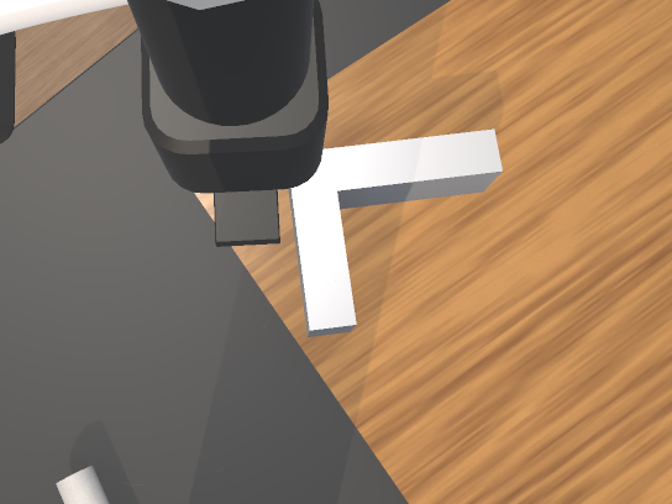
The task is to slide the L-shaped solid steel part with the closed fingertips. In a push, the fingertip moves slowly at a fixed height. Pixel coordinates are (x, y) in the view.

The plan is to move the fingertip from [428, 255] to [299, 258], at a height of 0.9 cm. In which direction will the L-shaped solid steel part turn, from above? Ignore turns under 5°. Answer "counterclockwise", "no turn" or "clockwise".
clockwise
